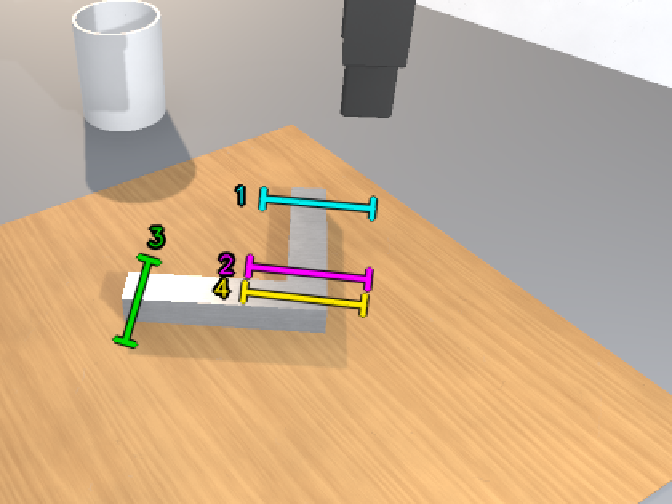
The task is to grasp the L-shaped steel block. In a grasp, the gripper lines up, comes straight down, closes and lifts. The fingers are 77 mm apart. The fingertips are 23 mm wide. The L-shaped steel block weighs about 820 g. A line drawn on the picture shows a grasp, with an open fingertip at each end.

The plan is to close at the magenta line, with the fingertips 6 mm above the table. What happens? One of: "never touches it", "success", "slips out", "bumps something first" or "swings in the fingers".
success
